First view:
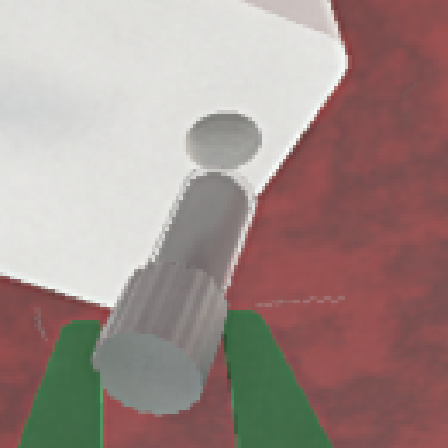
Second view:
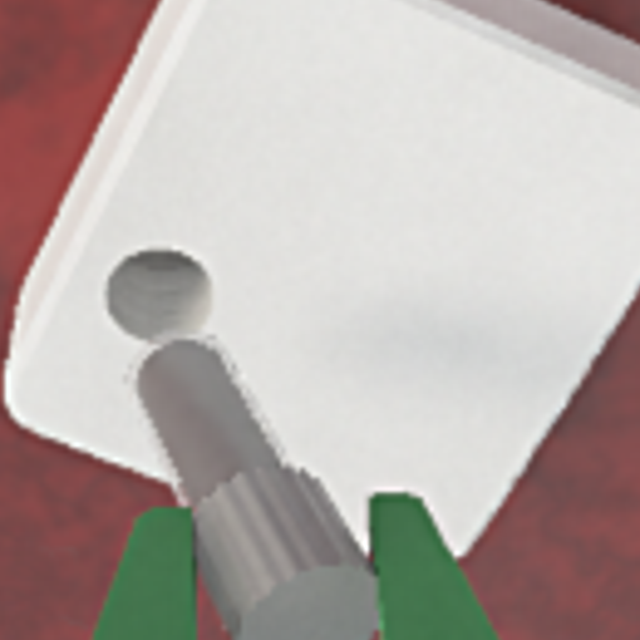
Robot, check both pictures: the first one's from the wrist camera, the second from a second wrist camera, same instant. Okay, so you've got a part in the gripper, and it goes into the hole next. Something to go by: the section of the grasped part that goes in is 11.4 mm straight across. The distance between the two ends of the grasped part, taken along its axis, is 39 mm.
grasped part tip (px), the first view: (219, 193)
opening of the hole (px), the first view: (223, 141)
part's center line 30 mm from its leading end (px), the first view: (166, 326)
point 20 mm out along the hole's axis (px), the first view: (235, 230)
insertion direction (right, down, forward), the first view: [-0.04, -0.50, 0.86]
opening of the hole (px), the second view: (159, 296)
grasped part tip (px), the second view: (174, 369)
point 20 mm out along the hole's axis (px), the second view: (156, 394)
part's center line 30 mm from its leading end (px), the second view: (276, 556)
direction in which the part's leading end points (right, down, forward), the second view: [-0.35, -0.38, 0.85]
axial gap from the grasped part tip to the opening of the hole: 13 mm
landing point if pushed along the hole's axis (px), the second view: (176, 306)
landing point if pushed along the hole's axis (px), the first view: (212, 136)
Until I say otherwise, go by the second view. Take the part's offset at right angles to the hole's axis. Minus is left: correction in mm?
-2 mm
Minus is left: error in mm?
2 mm
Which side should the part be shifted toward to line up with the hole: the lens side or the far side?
the lens side
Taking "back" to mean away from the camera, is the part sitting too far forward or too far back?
too far back
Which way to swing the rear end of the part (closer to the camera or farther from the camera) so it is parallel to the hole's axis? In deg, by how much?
closer, 5.1 degrees
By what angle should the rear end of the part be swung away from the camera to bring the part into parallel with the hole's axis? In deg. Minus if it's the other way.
-5.1
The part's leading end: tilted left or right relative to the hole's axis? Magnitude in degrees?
left, 18.6 degrees
